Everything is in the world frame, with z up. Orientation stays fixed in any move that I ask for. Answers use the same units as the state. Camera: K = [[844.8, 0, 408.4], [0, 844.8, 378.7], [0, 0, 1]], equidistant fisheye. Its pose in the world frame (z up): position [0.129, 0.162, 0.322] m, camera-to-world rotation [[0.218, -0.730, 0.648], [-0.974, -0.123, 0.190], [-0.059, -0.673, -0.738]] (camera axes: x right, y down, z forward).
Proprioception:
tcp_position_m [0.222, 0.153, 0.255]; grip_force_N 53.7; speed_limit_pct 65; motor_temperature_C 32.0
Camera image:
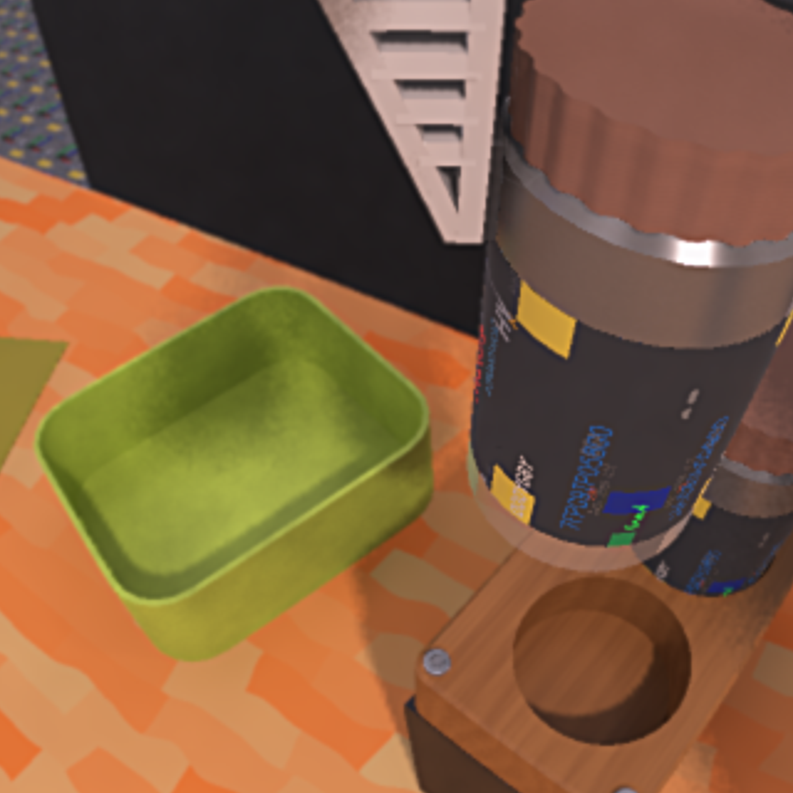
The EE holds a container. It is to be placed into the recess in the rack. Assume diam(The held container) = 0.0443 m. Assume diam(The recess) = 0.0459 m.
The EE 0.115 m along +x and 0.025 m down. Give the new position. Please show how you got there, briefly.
Now at [0.222, 0.153, 0.255]
Move by [0.115, 0.000, -0.025]
x: 0.222 + 0.115 = 0.337
y: 0.153 + 0.000 = 0.153
z: 0.255 - 0.025 = 0.230
=> [0.337, 0.153, 0.230]
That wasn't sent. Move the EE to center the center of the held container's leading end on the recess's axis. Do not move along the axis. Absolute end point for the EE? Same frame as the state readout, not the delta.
[0.212, 0.135, 0.254]
